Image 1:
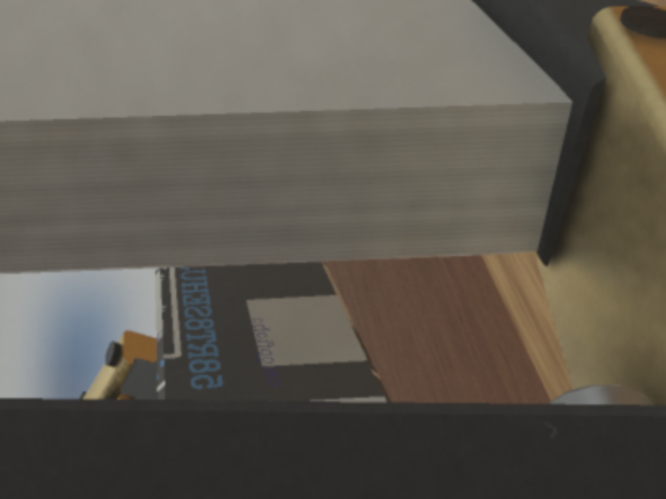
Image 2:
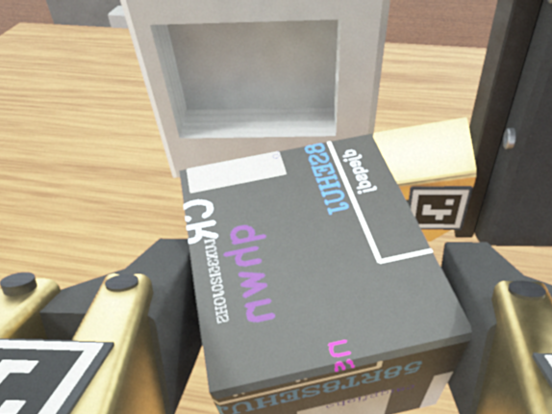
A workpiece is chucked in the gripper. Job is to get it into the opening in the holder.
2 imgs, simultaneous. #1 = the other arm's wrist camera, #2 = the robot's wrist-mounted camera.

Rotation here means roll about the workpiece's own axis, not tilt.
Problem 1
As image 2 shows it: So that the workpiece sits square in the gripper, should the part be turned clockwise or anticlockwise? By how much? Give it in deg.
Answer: 1 degree clockwise
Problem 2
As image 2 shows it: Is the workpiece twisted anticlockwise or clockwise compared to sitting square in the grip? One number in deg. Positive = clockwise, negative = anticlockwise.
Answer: -1
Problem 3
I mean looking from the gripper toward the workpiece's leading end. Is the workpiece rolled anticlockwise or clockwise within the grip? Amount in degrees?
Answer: 1 degree anticlockwise
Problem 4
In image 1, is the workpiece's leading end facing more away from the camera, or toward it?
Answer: toward
